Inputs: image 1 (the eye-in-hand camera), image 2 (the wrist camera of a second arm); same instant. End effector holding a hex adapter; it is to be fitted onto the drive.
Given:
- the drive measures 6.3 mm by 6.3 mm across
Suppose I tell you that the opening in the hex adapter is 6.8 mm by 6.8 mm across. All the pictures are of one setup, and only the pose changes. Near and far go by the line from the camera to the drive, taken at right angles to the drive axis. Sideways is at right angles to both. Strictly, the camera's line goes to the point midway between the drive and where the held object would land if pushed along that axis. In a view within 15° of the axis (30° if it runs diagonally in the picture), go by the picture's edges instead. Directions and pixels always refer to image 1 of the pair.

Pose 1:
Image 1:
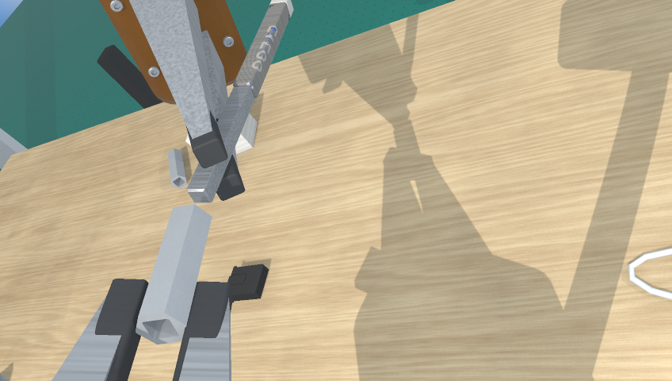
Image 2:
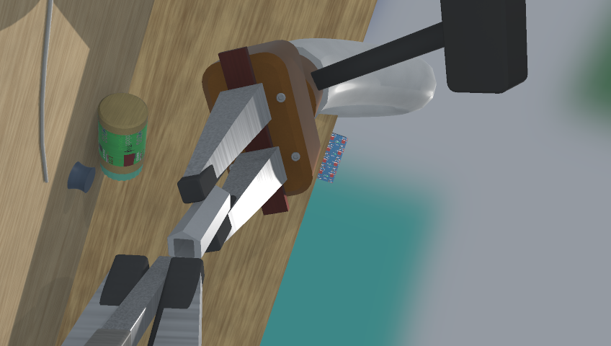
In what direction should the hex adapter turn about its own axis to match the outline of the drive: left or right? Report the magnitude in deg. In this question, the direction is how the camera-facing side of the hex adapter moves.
1° left
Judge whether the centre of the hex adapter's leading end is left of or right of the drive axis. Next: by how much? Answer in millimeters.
0.5 mm right
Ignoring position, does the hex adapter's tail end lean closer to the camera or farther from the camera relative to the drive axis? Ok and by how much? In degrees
13° closer
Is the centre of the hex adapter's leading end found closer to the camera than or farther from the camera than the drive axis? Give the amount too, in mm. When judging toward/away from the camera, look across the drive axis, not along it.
3.3 mm closer
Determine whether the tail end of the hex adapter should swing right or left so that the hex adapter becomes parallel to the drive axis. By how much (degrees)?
5° left
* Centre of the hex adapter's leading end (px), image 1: (191,219)
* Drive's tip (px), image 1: (198,197)

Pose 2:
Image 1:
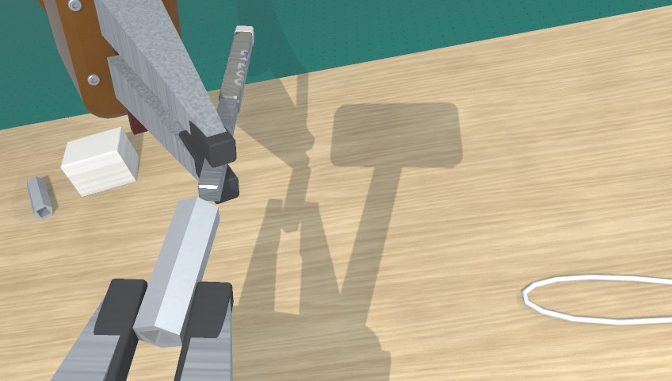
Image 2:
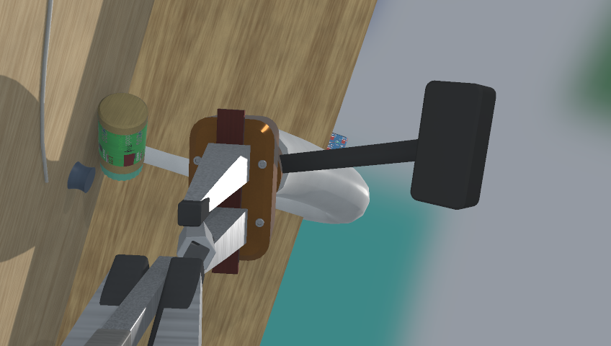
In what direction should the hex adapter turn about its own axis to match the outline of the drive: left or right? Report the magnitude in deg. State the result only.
27° right
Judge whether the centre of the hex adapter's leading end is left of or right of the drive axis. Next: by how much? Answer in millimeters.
1.5 mm left
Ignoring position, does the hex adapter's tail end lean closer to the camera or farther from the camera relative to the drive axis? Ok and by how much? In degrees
12° farther
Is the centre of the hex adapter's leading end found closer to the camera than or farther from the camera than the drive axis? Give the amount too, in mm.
5.6 mm closer
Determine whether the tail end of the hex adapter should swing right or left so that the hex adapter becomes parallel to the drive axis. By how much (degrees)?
4° right
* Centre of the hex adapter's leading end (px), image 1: (199,209)
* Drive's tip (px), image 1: (208,194)
